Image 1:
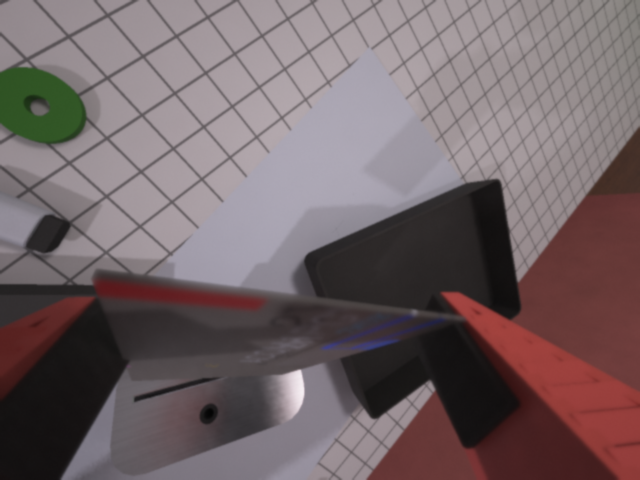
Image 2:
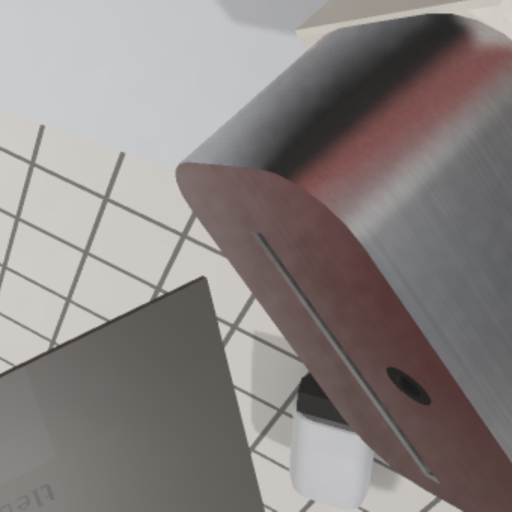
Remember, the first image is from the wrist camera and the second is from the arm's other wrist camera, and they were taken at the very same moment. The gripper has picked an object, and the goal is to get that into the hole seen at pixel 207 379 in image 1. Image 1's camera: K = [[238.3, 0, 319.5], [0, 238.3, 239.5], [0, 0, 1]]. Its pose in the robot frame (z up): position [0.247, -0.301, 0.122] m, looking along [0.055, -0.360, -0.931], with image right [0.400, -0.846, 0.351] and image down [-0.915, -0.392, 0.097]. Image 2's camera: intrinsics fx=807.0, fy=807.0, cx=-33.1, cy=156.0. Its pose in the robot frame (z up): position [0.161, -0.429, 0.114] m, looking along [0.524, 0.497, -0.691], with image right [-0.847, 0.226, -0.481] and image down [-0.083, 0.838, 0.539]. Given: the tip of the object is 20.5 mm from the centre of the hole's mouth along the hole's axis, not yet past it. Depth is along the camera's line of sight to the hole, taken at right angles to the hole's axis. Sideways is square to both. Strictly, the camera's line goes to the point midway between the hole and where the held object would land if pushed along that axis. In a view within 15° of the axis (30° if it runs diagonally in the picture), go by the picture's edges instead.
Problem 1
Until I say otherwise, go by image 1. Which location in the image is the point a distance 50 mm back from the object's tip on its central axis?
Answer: (262, 352)
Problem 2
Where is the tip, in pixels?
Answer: (217, 376)
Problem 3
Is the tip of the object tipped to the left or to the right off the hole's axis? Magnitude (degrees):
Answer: Left, 16.0°
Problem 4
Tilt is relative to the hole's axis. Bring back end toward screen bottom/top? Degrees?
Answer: Toward screen bottom, 4.8°
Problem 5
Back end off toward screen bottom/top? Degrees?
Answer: Toward screen top, 4.8°
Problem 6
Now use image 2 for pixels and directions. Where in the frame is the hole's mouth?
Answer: (347, 360)
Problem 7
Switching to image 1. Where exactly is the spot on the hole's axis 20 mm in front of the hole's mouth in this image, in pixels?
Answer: (200, 379)
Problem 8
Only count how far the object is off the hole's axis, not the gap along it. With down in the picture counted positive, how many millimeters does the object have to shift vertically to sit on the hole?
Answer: 1 mm
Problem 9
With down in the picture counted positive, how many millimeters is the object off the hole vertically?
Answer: -1 mm
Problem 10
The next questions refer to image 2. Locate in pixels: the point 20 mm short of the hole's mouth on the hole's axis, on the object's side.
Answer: (262, 444)
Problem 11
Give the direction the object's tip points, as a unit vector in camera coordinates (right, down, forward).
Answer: [0.90, -0.38, 0.20]
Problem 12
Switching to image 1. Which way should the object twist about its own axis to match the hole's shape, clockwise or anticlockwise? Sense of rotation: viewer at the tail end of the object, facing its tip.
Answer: Anticlockwise
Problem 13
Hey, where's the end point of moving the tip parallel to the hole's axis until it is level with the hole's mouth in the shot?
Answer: (222, 377)
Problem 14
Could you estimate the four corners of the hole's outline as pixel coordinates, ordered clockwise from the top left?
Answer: (134, 396), (268, 360), (269, 365), (134, 402)
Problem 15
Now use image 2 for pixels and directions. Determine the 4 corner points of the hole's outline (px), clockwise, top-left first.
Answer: (253, 234), (261, 236), (435, 479), (425, 474)
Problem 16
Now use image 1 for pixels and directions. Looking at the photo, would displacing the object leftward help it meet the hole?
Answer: Yes
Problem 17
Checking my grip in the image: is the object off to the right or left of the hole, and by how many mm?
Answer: Right, 6 mm
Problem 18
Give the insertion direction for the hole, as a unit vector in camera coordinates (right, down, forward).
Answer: [-0.25, 0.49, 0.83]
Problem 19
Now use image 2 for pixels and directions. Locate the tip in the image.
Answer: (241, 420)
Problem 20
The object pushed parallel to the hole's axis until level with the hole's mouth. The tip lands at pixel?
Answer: (330, 334)
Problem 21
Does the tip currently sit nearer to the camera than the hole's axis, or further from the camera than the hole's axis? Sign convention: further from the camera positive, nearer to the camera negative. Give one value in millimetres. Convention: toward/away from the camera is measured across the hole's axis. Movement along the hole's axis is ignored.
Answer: -4
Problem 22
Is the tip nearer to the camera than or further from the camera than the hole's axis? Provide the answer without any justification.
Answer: Nearer
